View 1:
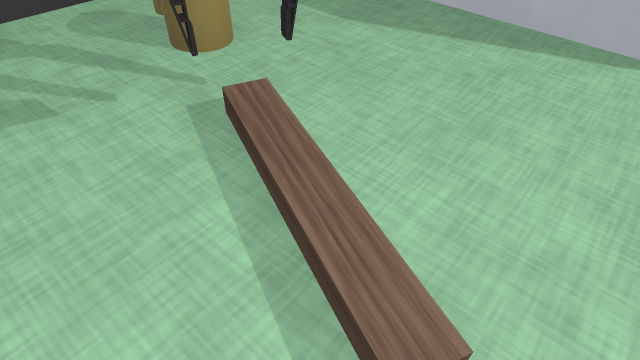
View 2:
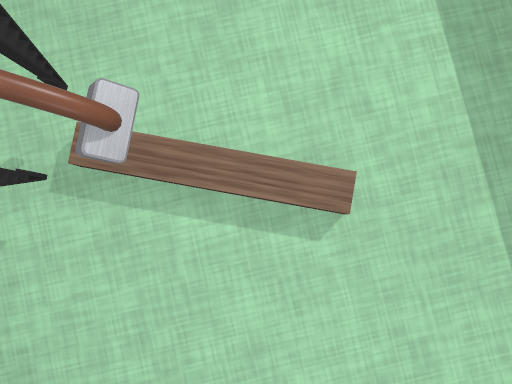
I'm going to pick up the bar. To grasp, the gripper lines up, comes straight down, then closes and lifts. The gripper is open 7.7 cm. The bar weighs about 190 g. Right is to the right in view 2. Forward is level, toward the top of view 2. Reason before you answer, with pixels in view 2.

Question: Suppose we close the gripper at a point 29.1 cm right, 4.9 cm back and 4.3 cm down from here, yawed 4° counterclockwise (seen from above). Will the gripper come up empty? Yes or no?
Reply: Open fingertips: (360, 227) and (368, 150)
Their height above the table: 1.7 cm
Way in: clear.
Between the pads: nothing. They close 0.5 cm to the side of it.
Answer: Yes
